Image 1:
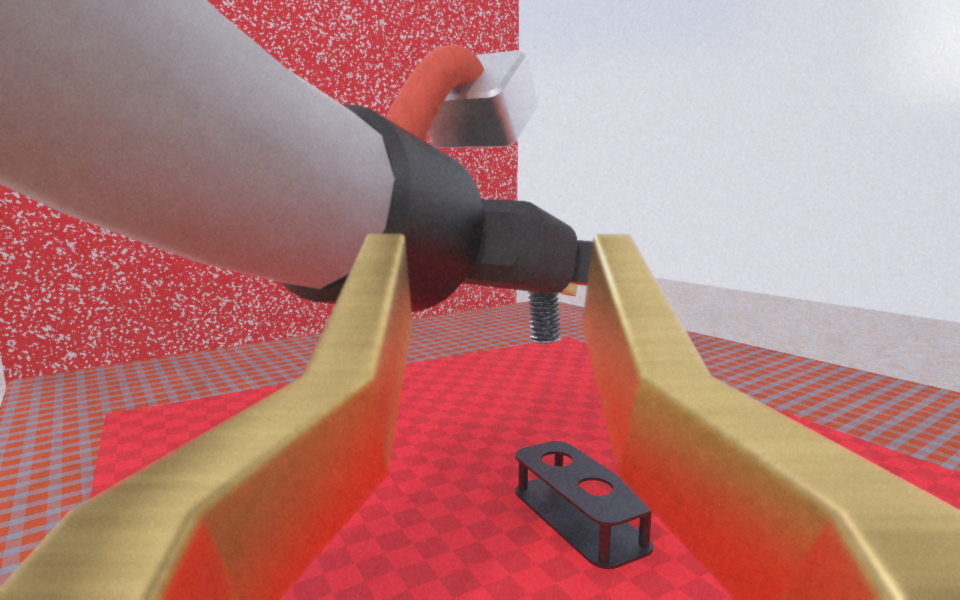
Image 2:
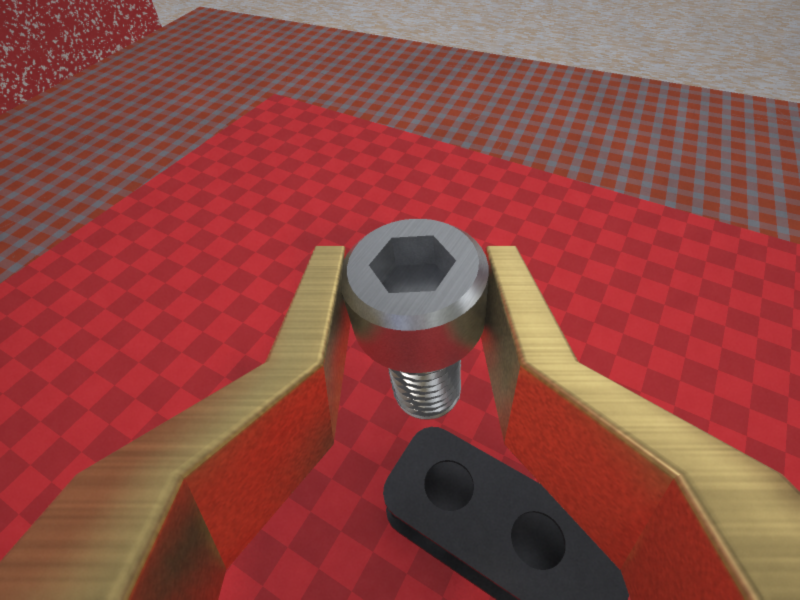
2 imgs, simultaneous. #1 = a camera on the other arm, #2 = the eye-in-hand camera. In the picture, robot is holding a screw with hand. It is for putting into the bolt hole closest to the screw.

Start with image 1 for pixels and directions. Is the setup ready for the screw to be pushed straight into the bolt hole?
No. Swing the screw's top 4 deg right, pivoting on its lower end. Move the screw 7.1 mm right and 5.3 mm to the near side. Then guide it straight in.

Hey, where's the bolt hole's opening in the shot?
(556, 458)

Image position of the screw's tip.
(545, 340)

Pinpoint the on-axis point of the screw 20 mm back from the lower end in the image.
(543, 302)

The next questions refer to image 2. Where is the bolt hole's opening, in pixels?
(449, 484)

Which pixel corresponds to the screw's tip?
(427, 390)

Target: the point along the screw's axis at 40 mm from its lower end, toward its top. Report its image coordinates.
(413, 277)

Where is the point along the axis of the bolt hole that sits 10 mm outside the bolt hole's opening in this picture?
(450, 474)

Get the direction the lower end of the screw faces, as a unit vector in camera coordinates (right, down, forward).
[0.10, 0.63, 0.77]

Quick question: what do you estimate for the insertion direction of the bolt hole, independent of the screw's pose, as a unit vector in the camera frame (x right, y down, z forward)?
[0.02, 0.63, 0.78]

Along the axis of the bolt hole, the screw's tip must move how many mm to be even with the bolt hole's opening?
62.4 mm

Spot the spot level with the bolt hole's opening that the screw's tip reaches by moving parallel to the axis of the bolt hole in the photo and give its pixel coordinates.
(423, 478)

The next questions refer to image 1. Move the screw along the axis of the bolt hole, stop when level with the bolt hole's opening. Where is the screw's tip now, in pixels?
(543, 453)
